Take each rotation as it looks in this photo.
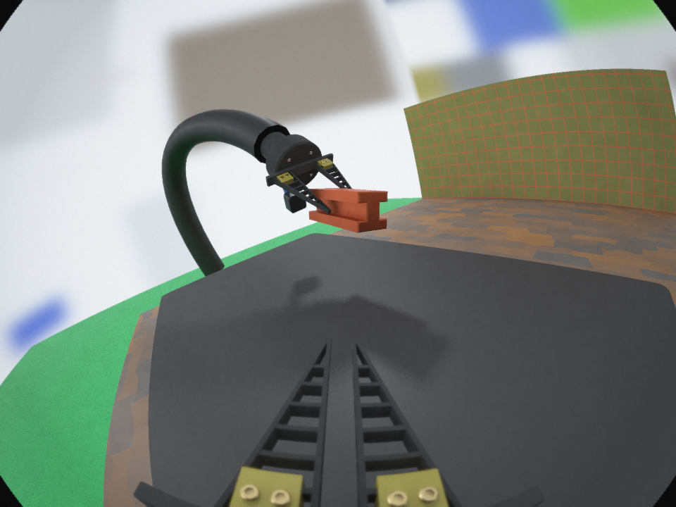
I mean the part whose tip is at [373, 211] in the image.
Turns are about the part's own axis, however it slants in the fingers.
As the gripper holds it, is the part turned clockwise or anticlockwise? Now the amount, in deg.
18° clockwise
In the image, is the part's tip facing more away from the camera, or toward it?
Toward
